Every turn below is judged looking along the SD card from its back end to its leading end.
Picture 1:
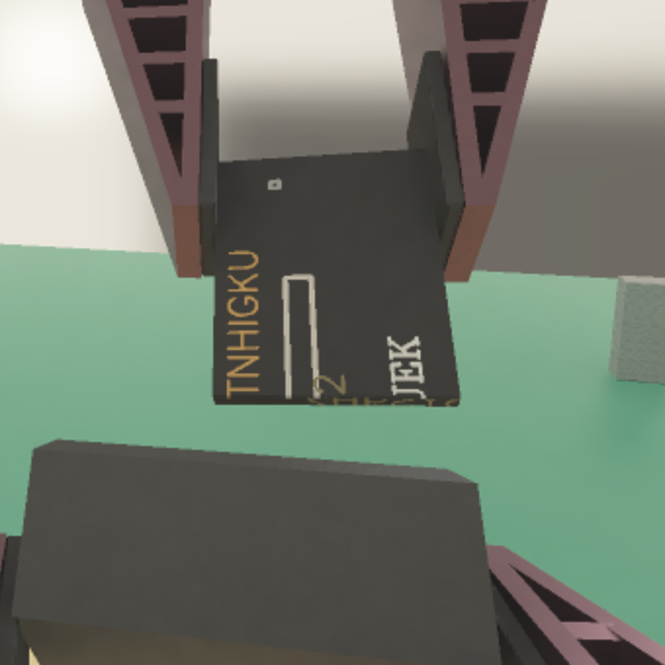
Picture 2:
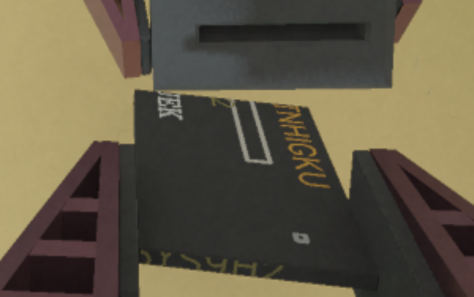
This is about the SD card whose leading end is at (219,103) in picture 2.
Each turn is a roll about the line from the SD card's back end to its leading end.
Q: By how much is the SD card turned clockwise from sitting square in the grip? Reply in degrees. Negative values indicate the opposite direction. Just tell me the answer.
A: 5
